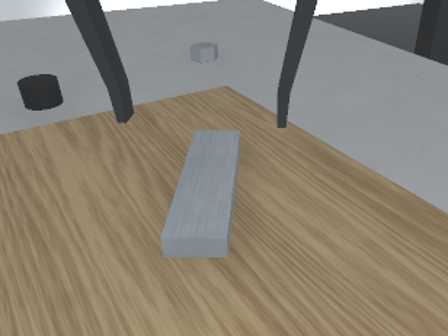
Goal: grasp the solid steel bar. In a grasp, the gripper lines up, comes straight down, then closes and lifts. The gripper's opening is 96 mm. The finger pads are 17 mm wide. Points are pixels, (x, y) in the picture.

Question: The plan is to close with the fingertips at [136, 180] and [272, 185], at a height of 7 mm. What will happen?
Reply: It's held firmly, and lifts cleanly.
